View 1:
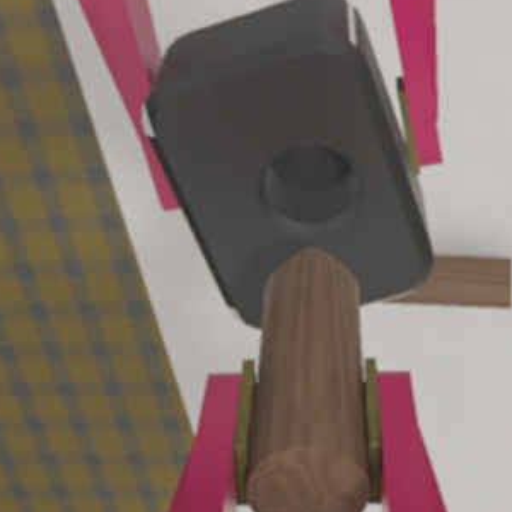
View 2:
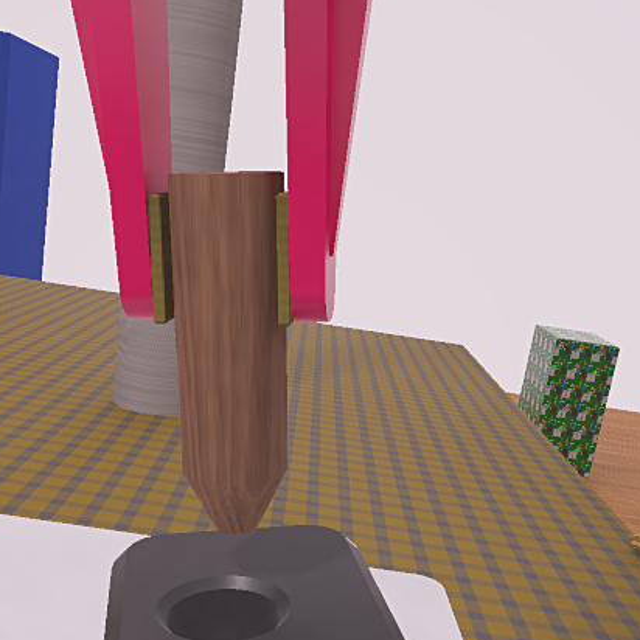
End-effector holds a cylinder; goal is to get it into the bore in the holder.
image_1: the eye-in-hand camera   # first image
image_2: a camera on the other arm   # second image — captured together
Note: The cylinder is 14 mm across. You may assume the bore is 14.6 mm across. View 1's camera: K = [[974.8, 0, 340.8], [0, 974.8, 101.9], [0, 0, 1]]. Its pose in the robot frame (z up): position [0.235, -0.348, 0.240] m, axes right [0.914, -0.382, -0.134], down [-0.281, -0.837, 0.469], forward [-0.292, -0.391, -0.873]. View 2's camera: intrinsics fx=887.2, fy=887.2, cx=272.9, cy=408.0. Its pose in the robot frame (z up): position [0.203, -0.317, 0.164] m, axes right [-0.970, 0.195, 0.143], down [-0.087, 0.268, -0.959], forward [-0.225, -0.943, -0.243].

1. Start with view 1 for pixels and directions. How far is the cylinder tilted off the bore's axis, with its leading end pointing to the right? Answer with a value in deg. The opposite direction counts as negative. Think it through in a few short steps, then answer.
Leading end at [312, 263]
30 mm back along its center line: [310, 396]
If it were straight, that would be at [310, 396]
The difference has a component of 0.0 px to the right
At about 7.85 px/mm, that's 0.0 / 7.85 = 0.0 mm
Its tail end leans asin(0.0 / 30) = 0° that way
=> 0
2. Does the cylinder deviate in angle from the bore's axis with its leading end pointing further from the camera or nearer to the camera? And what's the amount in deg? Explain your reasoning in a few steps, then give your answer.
If it were straight, the cylinder would be seen about 34° from end-on
It's seen about 34° from end-on
Its tail end leans 34 - 34 = 0°
=> 0°
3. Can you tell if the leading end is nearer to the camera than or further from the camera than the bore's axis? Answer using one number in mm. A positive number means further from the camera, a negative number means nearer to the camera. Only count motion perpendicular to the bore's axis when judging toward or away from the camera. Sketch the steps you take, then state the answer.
View 1: leading end at [312, 263], bore at [310, 188]
View 2: leading end at [236, 525], bore at [223, 606]
Let g be the gap along the axis, d the offset away from view 1's camera, and s the offset to the right in view 1
s ≈ 0.6 mm
In view 1 it looks 11.5 mm out along the axis: 0.5 g + 0.87 d = 11.5
In view 2 it looks 10.5 mm out along the axis: 0.88 g + 0.46 d + 0.14 s = 10.5
Solving: g = 7.0 mm, d = 9.2 mm
=> +9.2
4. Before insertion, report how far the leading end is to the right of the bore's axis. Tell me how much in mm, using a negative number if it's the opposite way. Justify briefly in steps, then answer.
Leading end at [312, 263], bore at [310, 188]
Gap along the axis ≈ 7.2 mm
Pushed straight in, it lands at [313, 238]
Its miss has a component of 3.5 px to the right
Scale that way ≈ 6.25 px/mm
Offset = 3.5 / 6.25 = 0.6 mm
=> +0.6
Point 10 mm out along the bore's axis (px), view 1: [309, 222]
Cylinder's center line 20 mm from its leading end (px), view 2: [232, 380]
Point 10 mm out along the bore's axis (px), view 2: [220, 533]
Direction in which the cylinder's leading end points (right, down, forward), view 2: [0.02, 0.96, 0.28]
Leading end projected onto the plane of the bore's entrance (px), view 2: [238, 573]
